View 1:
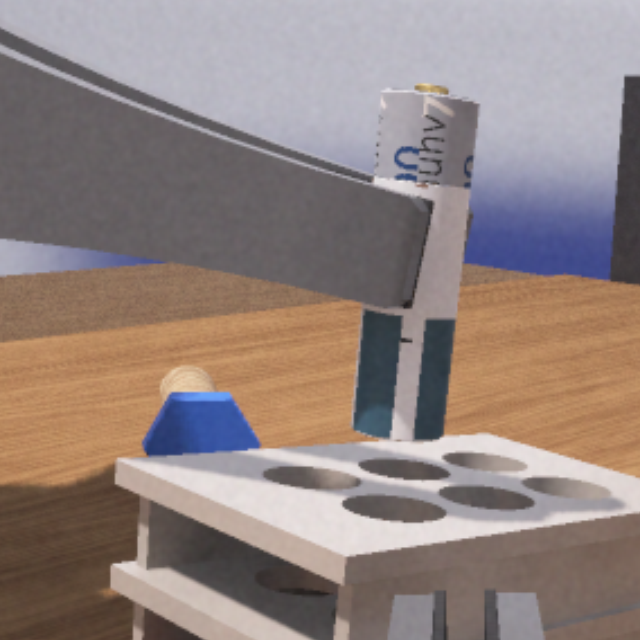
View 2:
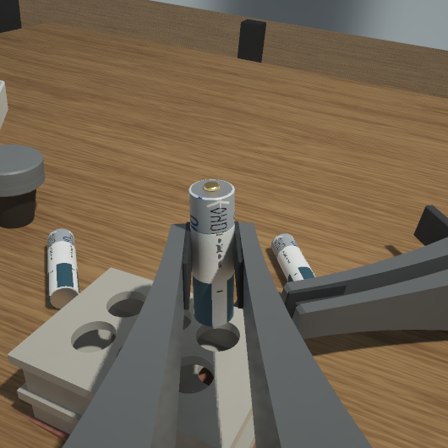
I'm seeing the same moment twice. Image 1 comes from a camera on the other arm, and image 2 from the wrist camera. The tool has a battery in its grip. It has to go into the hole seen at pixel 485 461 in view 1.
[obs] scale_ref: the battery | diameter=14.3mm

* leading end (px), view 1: (396, 433)
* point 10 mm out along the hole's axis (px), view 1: (491, 409)
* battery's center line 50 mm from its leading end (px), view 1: (431, 95)
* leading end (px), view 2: (213, 313)
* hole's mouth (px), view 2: (93, 336)
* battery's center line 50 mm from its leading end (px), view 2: (211, 188)
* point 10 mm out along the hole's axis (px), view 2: (90, 315)
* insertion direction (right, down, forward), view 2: [0.00, 0.89, 0.45]
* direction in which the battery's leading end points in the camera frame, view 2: [0.00, 0.89, 0.45]
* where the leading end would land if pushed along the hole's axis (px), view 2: (214, 337)
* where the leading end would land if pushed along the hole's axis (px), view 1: (389, 505)

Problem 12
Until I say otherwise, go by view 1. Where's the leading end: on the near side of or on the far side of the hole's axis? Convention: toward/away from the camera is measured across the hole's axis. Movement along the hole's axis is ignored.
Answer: near side

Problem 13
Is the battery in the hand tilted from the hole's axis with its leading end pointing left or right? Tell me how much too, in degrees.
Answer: 0°
